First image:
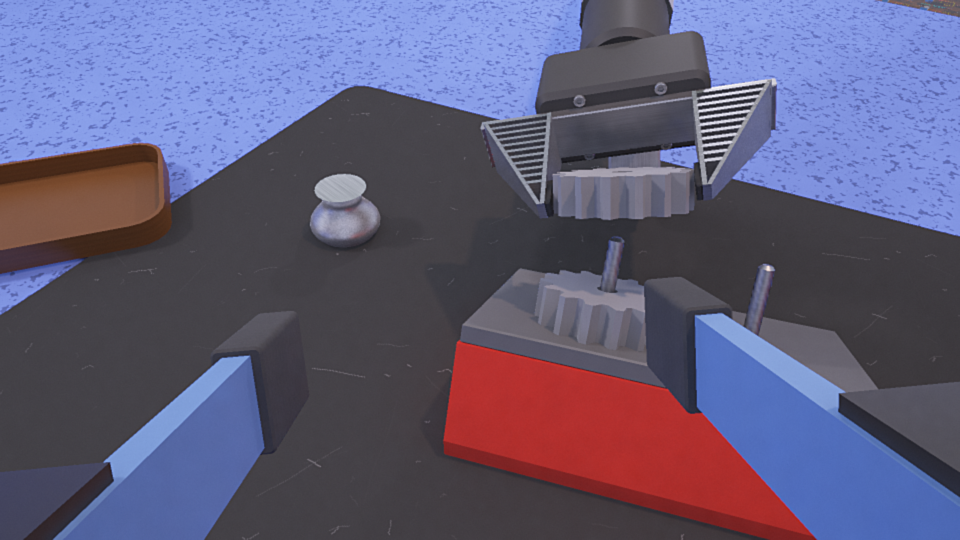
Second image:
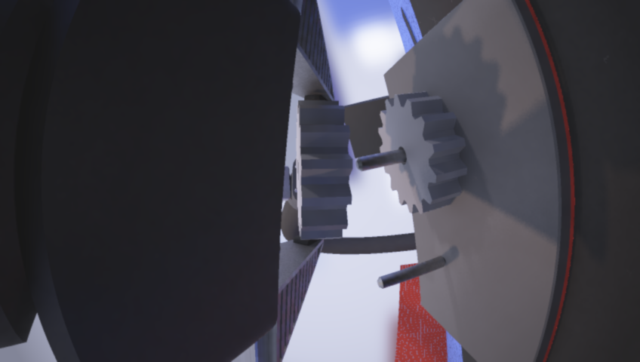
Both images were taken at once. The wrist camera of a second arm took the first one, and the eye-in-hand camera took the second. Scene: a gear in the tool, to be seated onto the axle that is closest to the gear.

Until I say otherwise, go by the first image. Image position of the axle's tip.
(617,237)
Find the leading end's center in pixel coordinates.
(622,210)
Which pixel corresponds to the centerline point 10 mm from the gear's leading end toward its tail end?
(622,184)
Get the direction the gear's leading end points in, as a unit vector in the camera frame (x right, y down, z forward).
[0.04, 0.98, 0.21]
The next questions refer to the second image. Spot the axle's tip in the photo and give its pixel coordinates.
(357,165)
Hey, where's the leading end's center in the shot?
(336,169)
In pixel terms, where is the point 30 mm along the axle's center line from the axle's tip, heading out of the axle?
(286,180)
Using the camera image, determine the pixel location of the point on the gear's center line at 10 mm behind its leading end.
(310,169)
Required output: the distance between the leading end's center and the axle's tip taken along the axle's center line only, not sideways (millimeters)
9.9
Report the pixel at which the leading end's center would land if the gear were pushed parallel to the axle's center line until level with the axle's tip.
(359,164)
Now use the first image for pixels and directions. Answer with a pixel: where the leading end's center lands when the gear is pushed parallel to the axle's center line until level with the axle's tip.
(617,235)
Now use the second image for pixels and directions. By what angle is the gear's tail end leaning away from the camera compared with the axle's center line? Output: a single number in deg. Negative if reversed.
-1
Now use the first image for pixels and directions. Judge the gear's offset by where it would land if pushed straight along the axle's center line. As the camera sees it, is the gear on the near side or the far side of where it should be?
the far side
